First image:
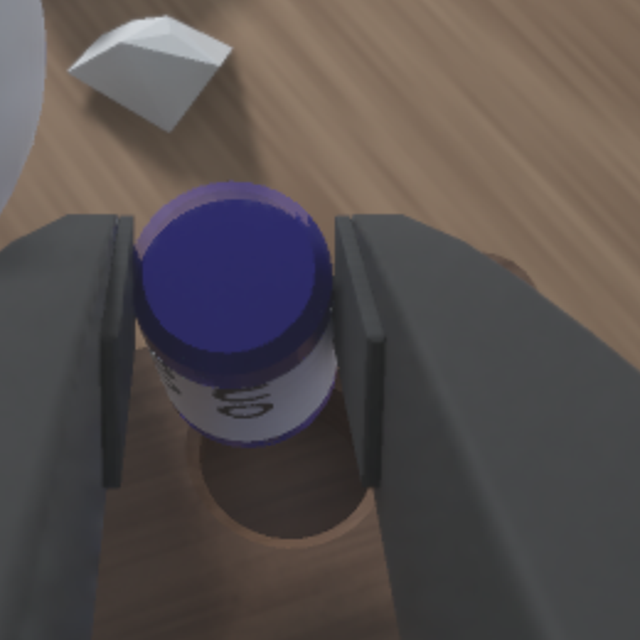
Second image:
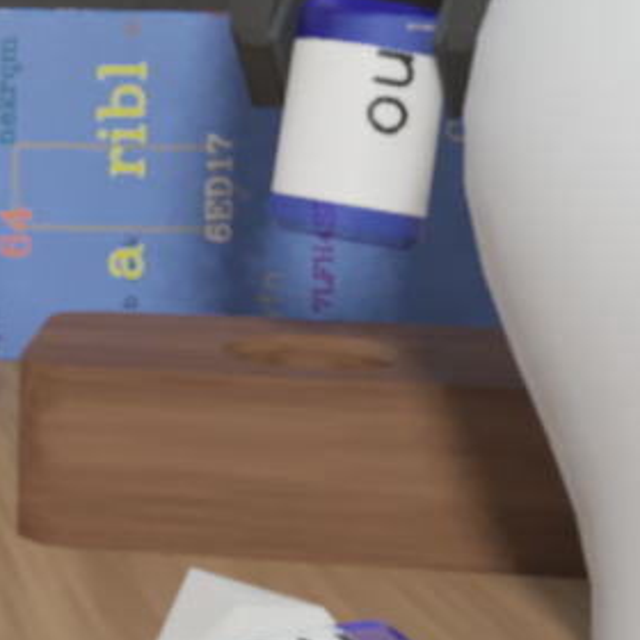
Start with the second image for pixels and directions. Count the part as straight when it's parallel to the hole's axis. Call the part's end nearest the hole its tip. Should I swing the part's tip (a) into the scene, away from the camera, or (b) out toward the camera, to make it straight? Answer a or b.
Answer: a
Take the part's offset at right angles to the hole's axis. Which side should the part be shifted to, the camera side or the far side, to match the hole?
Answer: The far side, 5.9 mm.
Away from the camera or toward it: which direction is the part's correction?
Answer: Away from the camera.
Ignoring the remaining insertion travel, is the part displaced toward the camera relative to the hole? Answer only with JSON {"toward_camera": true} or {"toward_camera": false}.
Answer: {"toward_camera": true}
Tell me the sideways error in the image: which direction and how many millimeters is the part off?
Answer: Right, 4.4 mm
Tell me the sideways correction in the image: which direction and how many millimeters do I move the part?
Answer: Left, 4.4 mm
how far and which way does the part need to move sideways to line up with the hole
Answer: 4.4 mm left
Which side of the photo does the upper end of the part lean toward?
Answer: The right.
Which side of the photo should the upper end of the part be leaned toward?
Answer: The left.
